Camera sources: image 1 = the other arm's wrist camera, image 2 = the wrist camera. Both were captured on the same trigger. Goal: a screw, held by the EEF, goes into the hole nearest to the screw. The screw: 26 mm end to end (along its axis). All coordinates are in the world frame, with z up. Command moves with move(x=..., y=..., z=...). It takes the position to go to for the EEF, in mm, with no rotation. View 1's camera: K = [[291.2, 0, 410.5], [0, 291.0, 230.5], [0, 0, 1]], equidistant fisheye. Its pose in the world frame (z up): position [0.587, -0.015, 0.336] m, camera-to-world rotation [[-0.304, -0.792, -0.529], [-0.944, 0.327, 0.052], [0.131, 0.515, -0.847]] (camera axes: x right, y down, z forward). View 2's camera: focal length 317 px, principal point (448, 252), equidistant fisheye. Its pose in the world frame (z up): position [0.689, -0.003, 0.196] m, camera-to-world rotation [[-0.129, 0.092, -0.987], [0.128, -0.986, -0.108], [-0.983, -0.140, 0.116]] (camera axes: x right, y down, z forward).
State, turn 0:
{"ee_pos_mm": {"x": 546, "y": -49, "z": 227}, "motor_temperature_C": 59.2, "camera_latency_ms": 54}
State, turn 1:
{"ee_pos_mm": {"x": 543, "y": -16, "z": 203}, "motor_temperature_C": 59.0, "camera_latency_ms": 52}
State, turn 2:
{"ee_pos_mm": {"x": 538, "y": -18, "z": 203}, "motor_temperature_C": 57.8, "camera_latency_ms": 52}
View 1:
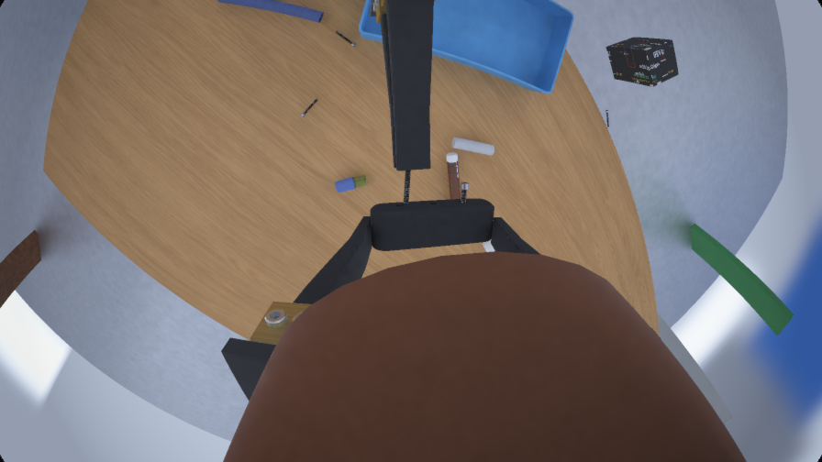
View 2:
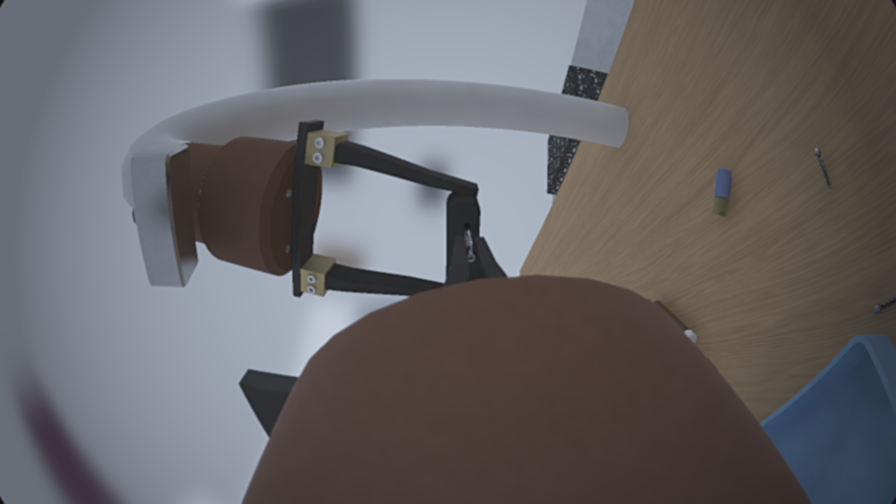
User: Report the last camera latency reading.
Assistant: 52 ms

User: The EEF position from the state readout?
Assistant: {"x": 538, "y": -18, "z": 203}

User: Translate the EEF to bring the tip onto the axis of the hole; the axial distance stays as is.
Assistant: move(x=539, y=-15, z=203)
